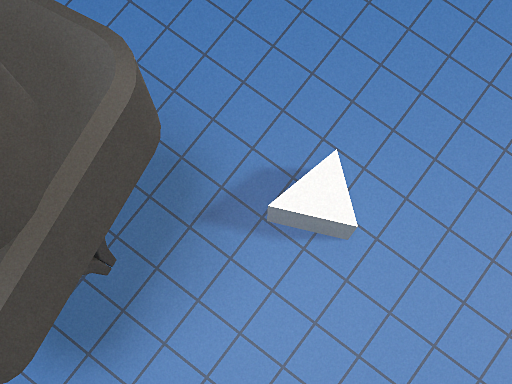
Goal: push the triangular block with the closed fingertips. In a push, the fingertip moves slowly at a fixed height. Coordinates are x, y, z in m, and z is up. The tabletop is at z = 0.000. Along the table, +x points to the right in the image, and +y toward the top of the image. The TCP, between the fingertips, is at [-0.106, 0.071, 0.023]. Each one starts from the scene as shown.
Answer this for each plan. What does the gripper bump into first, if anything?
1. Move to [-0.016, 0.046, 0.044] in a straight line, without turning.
Nothing
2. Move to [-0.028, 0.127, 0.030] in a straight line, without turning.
Nothing
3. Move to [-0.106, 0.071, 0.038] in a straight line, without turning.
Nothing
